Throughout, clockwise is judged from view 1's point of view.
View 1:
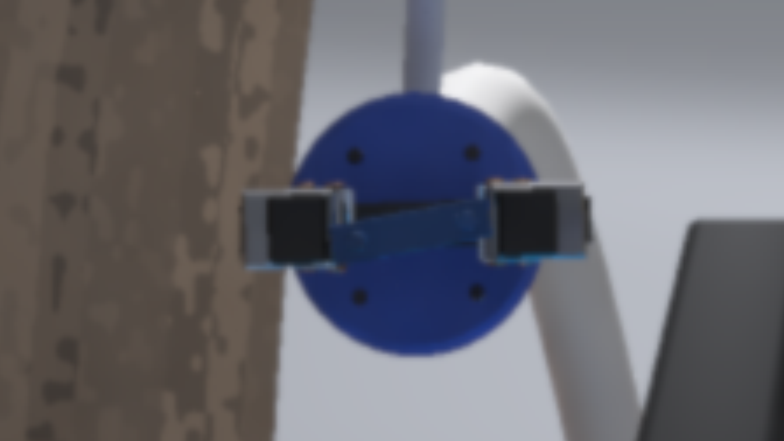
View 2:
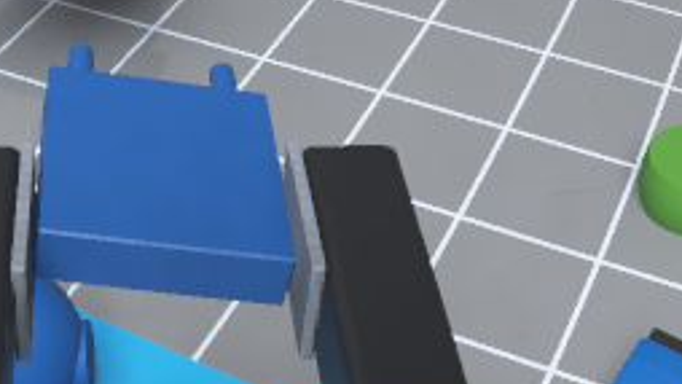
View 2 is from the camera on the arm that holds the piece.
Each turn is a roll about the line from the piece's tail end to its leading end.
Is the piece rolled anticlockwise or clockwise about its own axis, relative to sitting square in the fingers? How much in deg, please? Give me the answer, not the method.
9° anticlockwise

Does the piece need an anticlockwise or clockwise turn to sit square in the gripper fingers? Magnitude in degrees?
9° clockwise
